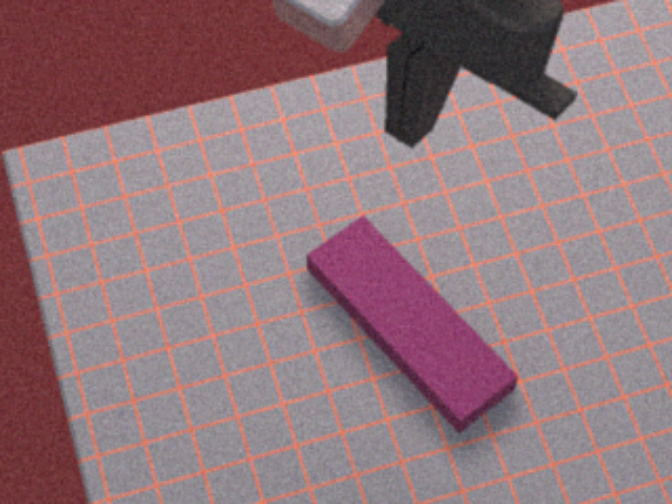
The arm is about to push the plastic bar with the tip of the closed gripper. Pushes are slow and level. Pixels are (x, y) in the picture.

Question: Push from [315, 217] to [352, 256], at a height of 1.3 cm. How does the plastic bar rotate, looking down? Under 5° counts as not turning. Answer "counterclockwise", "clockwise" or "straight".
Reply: straight
